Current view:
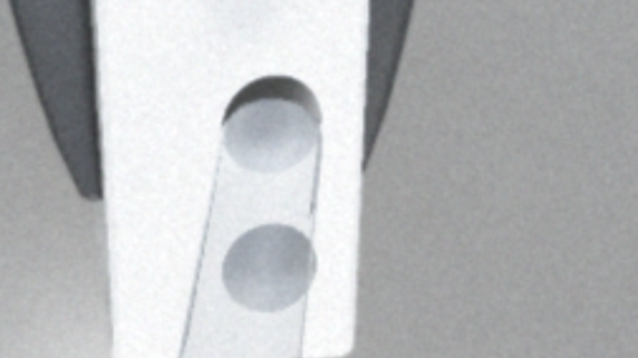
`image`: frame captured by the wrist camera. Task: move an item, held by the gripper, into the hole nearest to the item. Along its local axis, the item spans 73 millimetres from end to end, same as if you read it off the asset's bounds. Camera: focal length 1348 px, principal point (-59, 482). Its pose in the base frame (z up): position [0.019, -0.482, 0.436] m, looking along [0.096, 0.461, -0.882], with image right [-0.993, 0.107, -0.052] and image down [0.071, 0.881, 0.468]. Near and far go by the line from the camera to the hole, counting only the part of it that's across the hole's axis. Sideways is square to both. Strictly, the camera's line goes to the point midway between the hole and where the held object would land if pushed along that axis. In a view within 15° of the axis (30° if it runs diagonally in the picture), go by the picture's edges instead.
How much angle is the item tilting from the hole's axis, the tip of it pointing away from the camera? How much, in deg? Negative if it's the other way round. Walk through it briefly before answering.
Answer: Tip at (271, 139)
30 mm back along its center line: (249, 290)
If it were straight, that would be at (316, 218)
The difference has a component of 35.6 px further from the camera
At about 8.28 px/mm, that's 35.6 / 8.28 = 4.3 mm
Its rear end leans asin(4.3 / 30) = 8° that way, so its tip points nearer to the camera
Answer: -8
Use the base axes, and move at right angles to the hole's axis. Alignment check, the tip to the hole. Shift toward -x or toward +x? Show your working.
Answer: Move to the right ≈ 0.9 mm, along [-0.88, -0.48, 0.02]
Move further from the camera ≈ 3.1 mm, along [-0.48, 0.88, -0.03]
x: 0.9 × -0.88 + 3.1 × -0.48 = -2.3 mm
Answer: -x
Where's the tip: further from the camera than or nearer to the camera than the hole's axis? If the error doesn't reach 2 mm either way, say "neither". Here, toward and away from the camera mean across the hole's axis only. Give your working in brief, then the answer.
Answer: Tip at (271, 139), hole at (271, 124)
Gap along the axis ≈ 14.5 mm
Pushed straight in, it lands at (254, 109)
Its miss has a component of 21.7 px nearer to the camera
Scale that way ≈ 6.96 px/mm
Offset = 21.7 / 6.96 = 3.1 mm
Answer: nearer
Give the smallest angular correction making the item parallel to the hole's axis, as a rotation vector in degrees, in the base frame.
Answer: [17, -13, 0]
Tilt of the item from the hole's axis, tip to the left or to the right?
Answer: right
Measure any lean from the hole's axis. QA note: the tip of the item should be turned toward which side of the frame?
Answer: Left
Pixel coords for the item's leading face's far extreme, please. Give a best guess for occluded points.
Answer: (293, 173)
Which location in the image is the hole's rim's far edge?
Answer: (294, 165)
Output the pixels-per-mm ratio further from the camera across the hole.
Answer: 6.9
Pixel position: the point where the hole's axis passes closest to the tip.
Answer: (289, 155)
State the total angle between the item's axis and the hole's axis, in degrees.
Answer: 22°
